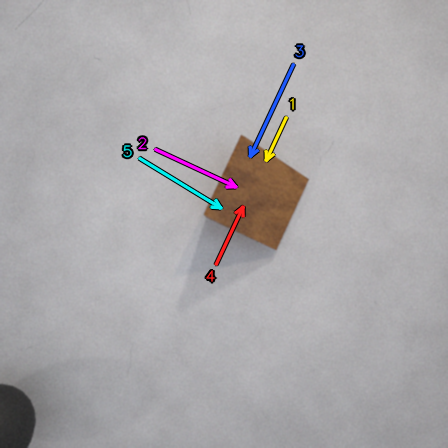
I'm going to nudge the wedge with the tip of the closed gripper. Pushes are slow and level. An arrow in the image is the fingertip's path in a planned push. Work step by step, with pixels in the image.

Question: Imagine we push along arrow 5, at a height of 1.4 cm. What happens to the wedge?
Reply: Center of mass: (249, 192)
Path: (139, 158) to (220, 207)
Looking along the push, its line passes 1.6 cm right of the center of mass.
Pushing on the right turns it counterclockwise.
Answer: It slides, and turns counterclockwise by about 20° (seen from above).
